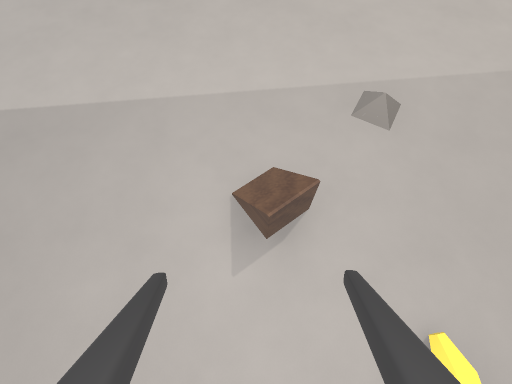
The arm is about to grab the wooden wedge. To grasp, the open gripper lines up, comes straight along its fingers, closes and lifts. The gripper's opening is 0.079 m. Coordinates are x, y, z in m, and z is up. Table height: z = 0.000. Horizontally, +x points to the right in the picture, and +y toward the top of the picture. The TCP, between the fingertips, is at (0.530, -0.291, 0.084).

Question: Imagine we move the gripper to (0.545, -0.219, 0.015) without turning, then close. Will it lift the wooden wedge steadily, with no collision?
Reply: Yes

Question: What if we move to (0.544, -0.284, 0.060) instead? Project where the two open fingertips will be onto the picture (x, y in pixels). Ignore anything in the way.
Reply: (209, 272) and (356, 271)

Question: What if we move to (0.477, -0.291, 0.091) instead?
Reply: (37, 275) and (224, 273)

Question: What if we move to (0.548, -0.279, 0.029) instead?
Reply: (222, 274) and (346, 272)

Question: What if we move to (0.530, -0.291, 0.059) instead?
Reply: (180, 287) and (330, 285)
